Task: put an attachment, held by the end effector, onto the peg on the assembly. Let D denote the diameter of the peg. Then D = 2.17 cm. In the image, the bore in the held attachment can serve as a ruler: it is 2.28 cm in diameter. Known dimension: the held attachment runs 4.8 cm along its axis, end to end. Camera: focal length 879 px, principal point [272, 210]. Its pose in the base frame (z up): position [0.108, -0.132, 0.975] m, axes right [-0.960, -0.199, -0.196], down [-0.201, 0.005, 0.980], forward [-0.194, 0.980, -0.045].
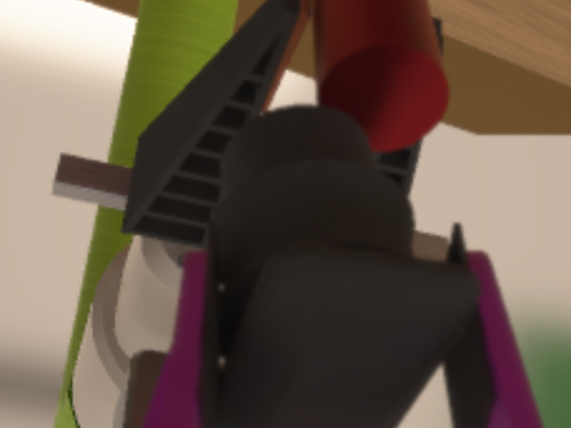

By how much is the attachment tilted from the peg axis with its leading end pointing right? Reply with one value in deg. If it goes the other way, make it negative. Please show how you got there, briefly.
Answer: Leading end at [296, 163]
30 mm back along its center line: [322, 297]
If it were straight, that would be at [300, 297]
The difference has a component of 21.7 px right
At about 6.79 px/mm, that's 21.7 / 6.79 = 3.2 mm
Its back end leans asin(3.2 / 30) = 6° that way, so its leading end points left
Answer: -6

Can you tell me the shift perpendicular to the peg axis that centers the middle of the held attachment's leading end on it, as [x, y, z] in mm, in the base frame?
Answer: [-10.0, -11.1, -10.9]

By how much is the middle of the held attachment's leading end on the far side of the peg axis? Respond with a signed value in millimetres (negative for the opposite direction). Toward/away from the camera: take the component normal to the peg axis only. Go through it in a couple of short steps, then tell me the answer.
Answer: Leading end at [296, 163], peg at [382, 101]
Gap along the axis ≈ 1.5 mm
Pushed straight on, it lands at [296, 157]
Its miss has a component of 48.6 px farther from the camera
Scale that way ≈ 4.64 px/mm
Offset = 48.6 / 4.64 = 10.5 mm
Answer: 10.5

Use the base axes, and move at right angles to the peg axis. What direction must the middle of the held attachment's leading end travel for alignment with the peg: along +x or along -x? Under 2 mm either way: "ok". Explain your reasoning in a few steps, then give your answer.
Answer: Move right ≈ 15.2 mm, along [-0.92, -0.28, -0.27]
Move farther from the camera ≈ -10.5 mm, along [-0.39, 0.66, 0.65]
x: 15.2 × -0.92 + -10.5 × -0.39 = -9.9 mm
Answer: -x

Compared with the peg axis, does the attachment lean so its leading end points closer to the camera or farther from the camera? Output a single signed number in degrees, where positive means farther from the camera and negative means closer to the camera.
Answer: -1

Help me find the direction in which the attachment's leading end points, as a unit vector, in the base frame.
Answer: [0.11, 0.72, -0.69]

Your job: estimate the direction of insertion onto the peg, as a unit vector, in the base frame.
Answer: [0.00, 0.70, -0.71]

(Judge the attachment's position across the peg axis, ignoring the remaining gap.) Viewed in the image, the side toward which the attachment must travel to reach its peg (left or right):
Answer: Right

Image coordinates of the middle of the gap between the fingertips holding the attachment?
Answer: [331, 271]

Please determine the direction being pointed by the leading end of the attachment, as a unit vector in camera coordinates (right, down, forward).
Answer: [-0.11, -0.69, 0.71]
